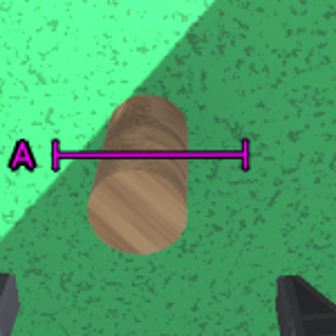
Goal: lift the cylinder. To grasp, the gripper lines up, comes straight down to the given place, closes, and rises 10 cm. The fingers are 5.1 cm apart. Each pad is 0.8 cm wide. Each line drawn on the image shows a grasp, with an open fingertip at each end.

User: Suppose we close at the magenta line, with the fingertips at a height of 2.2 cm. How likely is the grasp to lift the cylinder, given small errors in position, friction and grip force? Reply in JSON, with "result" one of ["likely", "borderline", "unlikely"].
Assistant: {"result": "likely"}
